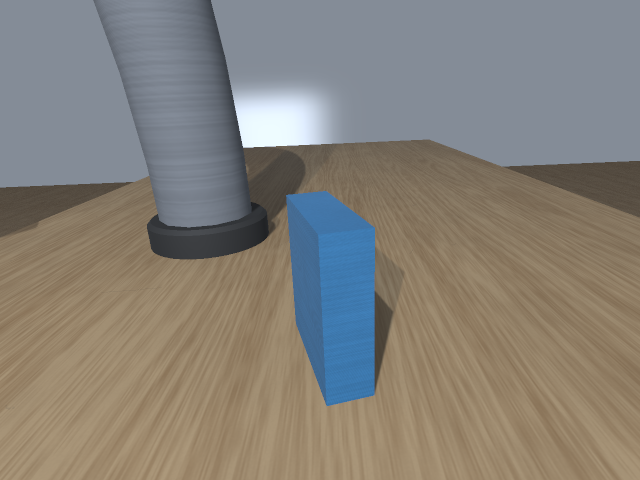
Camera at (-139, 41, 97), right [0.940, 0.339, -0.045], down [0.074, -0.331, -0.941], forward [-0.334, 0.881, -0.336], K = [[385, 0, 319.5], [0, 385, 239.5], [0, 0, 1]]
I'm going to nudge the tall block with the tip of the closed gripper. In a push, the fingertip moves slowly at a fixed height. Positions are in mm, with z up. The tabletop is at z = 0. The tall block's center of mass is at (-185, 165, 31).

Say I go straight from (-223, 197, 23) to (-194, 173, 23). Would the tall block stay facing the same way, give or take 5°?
Yes
